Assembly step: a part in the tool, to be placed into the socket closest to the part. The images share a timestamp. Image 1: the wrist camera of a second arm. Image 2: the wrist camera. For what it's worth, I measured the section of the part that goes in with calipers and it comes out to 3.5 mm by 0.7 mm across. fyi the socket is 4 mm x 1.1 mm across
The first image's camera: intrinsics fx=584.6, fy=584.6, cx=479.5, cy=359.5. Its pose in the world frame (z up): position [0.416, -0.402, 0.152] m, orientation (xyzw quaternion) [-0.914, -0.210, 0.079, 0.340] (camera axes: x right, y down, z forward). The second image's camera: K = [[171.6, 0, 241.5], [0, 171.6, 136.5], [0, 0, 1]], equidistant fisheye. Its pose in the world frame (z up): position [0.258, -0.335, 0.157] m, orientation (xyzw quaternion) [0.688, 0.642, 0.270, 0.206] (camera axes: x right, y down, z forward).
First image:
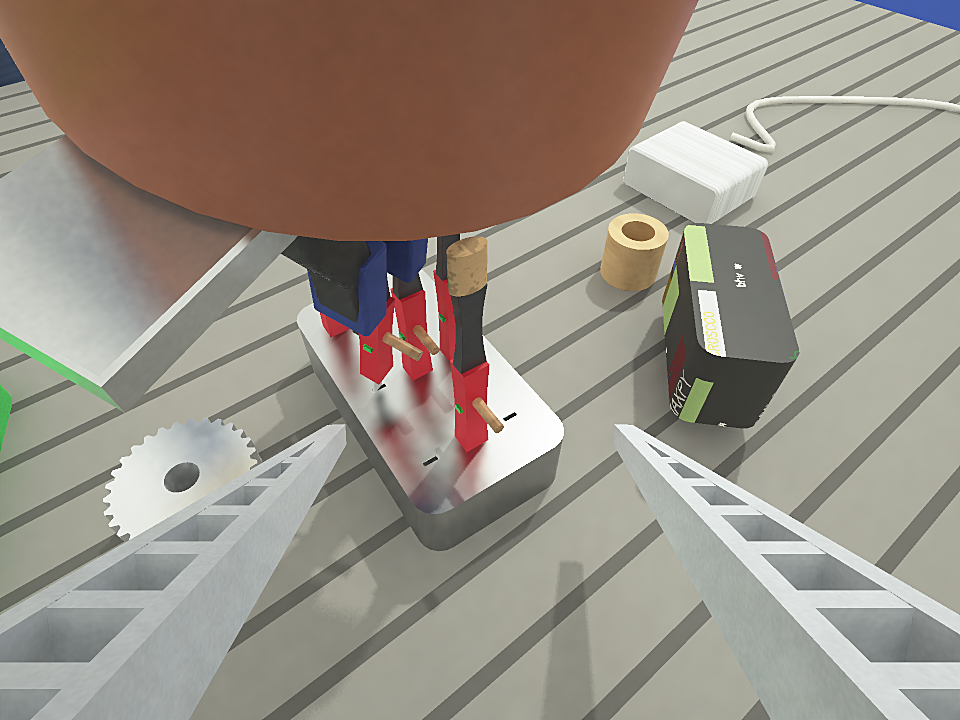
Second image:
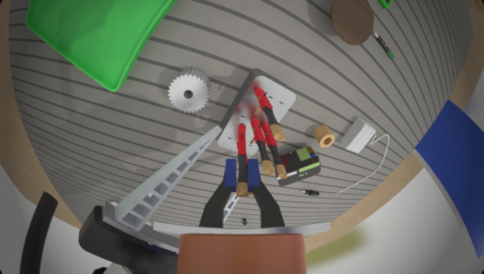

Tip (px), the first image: [377, 388]
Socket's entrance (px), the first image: [379, 387]
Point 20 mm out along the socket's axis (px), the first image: [369, 339]
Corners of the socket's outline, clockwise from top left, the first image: [372, 389], [384, 383], [386, 386], [373, 392]
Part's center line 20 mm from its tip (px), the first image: [376, 352]
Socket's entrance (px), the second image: [243, 116]
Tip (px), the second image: [242, 117]
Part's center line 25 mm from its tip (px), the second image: [242, 139]
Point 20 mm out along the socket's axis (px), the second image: [245, 129]
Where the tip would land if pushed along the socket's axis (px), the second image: [241, 117]
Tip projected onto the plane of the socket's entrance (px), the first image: [378, 391]

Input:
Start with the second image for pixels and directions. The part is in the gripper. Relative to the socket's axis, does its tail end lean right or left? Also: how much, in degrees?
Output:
8° left

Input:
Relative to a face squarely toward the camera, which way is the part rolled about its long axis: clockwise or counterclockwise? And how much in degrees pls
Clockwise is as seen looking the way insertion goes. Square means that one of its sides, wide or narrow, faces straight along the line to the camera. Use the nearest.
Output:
Hard to tell from this view: probably between 36° clockwise and 38° counterclockwise. I'd look again from closer, or from another side.

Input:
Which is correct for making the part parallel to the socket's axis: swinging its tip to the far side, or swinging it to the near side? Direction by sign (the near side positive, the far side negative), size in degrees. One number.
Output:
-11

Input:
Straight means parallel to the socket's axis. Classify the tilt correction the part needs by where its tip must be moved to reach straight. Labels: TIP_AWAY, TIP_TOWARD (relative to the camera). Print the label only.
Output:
TIP_AWAY

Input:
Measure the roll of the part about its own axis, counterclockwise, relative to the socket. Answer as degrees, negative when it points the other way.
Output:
+28

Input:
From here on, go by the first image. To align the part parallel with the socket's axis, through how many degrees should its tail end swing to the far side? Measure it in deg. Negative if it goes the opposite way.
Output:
+13

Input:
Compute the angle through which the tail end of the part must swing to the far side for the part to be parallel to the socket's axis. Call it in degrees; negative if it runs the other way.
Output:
+13
